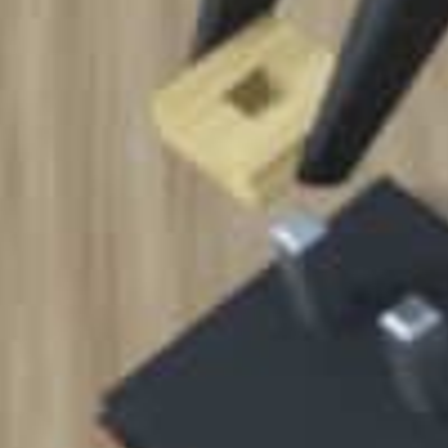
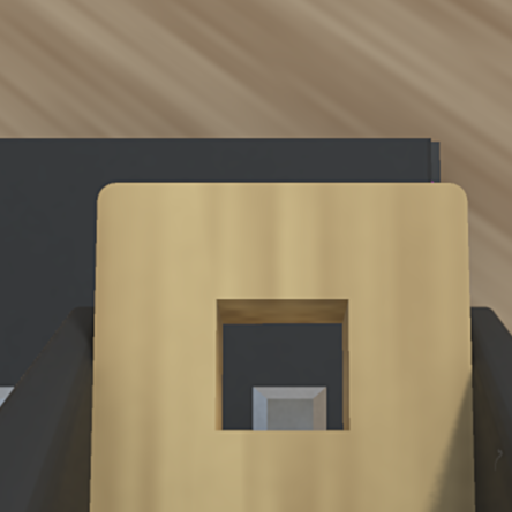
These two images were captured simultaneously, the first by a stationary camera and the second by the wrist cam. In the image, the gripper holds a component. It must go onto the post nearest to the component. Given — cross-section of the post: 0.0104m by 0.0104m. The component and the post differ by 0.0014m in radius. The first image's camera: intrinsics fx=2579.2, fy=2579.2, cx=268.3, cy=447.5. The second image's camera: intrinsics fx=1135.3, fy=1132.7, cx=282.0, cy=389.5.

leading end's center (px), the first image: [269, 128]
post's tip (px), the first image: [297, 225]
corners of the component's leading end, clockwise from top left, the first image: [160, 136], [279, 45], [381, 119], [259, 214]
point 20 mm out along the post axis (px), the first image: [280, 170]
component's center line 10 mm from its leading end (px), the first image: [260, 98]
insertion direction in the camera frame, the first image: [0.21, 0.58, 0.79]
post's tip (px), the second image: [289, 421]
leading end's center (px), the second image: [282, 382]
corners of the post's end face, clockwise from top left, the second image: [266, 398], [312, 398], [313, 444], [266, 444]
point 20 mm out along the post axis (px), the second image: [290, 401]
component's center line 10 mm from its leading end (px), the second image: [282, 367]
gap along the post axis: 36 mm
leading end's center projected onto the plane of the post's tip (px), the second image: [282, 421]
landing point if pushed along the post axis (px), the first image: [300, 227]
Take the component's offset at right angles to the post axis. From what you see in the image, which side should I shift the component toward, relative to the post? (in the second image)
The right
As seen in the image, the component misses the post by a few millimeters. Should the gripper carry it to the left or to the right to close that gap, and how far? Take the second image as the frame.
To the right, 1 mm
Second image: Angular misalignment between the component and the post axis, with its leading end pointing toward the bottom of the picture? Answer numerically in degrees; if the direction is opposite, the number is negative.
0
